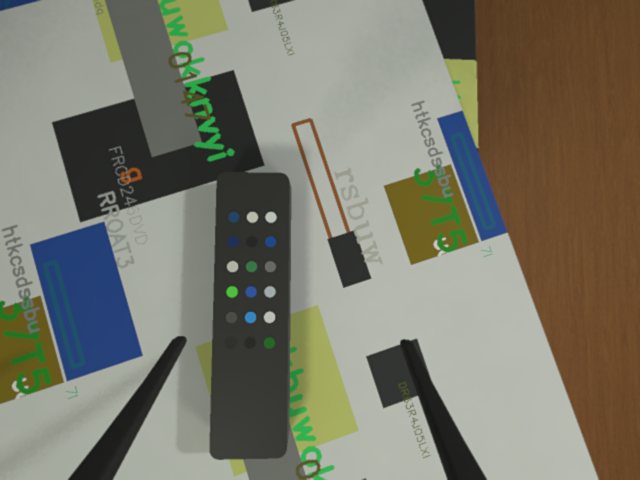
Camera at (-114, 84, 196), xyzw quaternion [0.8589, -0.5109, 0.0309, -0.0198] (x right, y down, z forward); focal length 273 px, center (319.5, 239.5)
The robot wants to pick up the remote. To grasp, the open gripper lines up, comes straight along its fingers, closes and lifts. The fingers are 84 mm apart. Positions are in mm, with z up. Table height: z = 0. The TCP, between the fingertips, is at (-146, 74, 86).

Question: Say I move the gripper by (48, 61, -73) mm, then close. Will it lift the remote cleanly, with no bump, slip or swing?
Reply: Yes.

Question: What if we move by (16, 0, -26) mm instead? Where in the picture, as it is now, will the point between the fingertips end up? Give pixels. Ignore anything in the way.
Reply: (313, 296)

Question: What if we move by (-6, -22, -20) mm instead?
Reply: (331, 361)

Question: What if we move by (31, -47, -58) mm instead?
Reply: (392, 303)

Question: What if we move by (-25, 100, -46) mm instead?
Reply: (120, 270)
